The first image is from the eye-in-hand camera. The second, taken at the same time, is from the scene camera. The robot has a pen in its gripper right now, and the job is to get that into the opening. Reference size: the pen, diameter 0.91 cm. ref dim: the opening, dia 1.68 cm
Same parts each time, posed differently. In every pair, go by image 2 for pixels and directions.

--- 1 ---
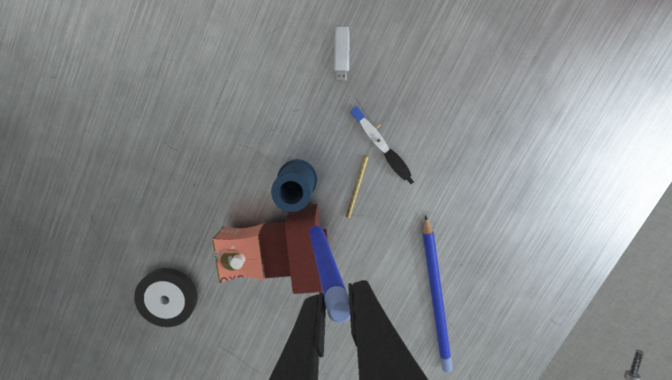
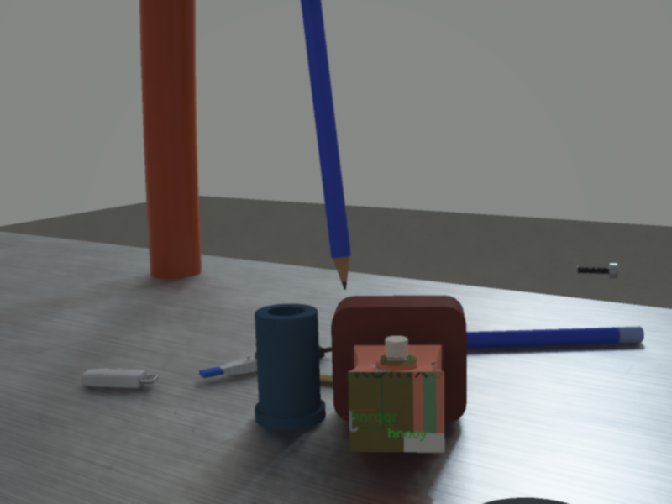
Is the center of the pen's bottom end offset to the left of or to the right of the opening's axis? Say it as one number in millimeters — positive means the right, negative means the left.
26
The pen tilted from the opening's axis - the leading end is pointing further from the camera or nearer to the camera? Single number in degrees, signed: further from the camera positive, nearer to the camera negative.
-8
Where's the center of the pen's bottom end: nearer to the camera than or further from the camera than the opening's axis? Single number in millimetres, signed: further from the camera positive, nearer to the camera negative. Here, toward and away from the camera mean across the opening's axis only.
12
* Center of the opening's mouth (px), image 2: [286, 311]
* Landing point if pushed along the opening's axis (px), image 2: [345, 302]

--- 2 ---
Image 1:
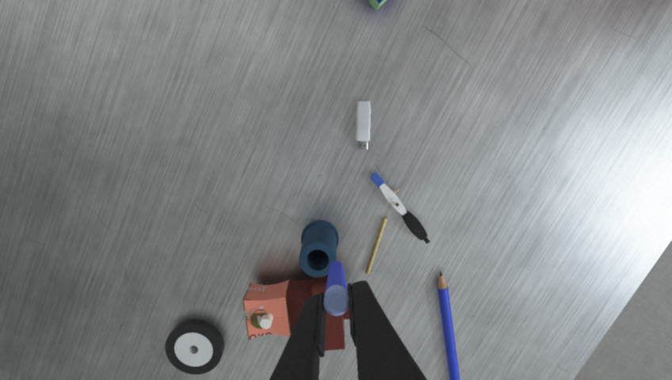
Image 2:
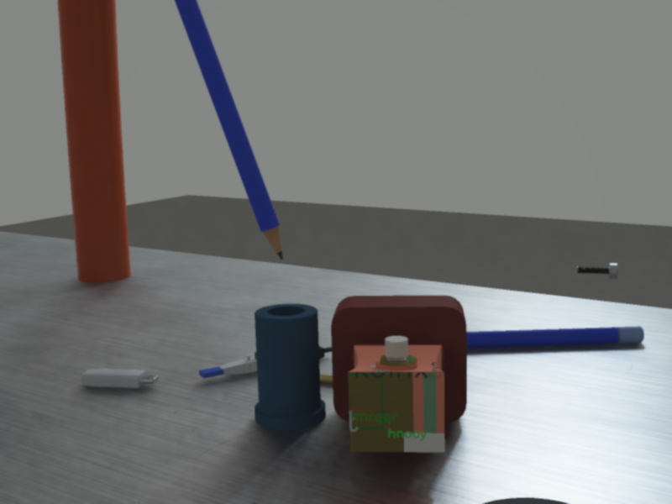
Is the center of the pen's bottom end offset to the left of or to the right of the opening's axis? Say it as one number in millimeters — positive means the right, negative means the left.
-1
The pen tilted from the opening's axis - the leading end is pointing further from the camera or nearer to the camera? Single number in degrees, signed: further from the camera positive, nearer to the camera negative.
-4
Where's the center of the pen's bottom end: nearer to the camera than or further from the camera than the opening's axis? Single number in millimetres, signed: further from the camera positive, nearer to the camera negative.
15
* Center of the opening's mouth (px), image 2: [286, 311]
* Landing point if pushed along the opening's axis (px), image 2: [283, 303]

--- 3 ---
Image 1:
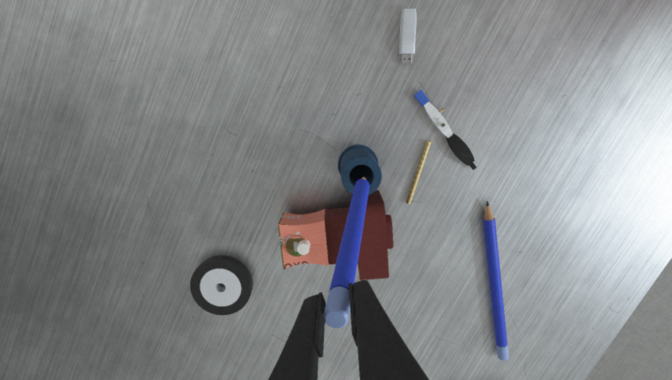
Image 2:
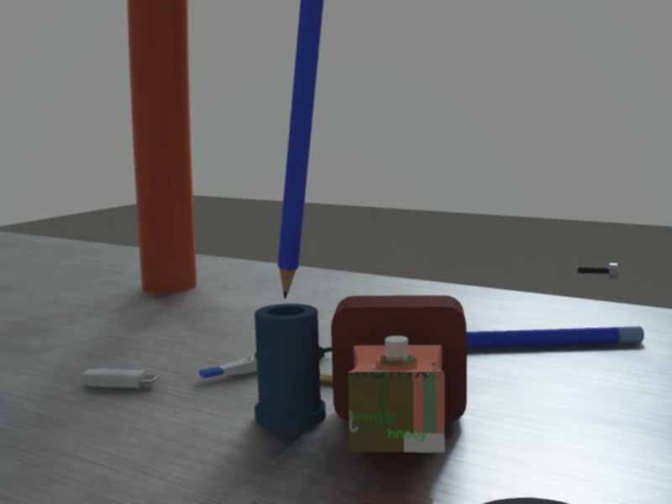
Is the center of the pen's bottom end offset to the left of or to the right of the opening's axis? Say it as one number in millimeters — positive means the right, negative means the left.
0
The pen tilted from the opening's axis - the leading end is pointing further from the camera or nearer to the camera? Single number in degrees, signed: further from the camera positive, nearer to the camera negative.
9
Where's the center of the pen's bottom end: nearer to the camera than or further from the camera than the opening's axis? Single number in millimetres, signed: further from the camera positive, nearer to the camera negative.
1
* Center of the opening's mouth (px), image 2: [286, 311]
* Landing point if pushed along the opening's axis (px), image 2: [285, 310]

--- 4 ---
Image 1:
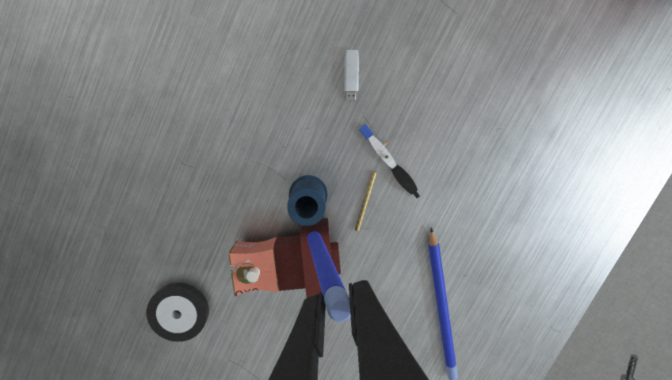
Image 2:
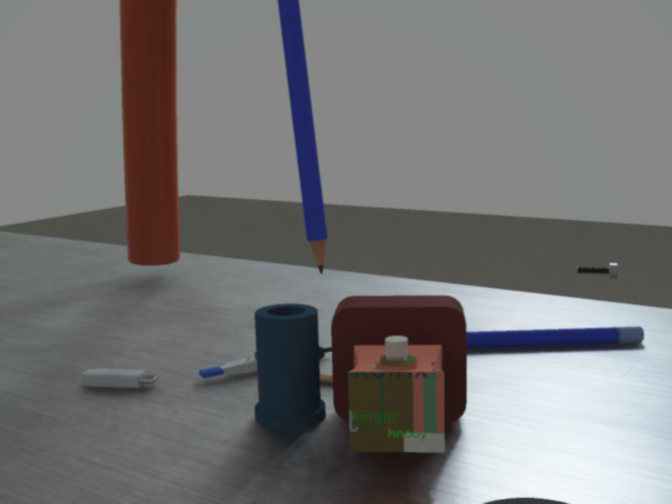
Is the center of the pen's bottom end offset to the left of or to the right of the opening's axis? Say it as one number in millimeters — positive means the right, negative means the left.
16
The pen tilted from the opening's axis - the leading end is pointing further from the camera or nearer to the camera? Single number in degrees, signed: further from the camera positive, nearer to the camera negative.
-6
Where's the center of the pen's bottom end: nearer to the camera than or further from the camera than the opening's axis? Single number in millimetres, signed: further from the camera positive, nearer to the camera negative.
1
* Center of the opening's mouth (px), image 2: [286, 311]
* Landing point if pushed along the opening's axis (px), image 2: [322, 308]

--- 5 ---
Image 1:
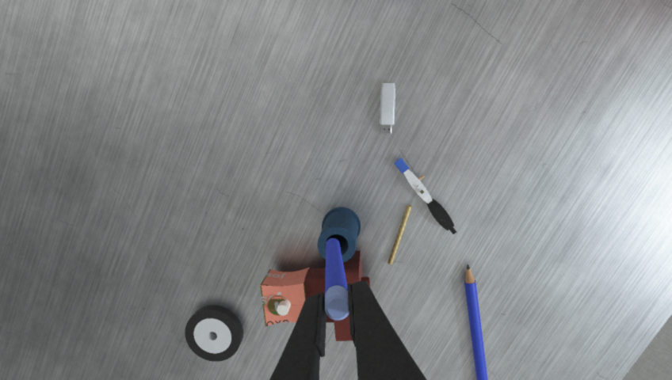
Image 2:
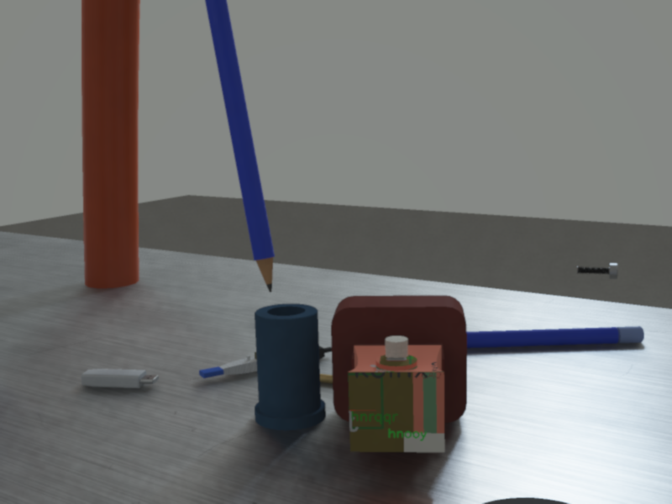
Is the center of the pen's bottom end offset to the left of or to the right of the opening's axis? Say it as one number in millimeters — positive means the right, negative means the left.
-6
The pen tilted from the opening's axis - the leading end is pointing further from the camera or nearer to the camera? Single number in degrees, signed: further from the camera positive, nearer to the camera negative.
-8
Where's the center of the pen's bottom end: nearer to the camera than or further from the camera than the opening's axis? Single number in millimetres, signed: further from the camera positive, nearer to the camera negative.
-1
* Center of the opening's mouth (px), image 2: [286, 311]
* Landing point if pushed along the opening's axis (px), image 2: [271, 312]
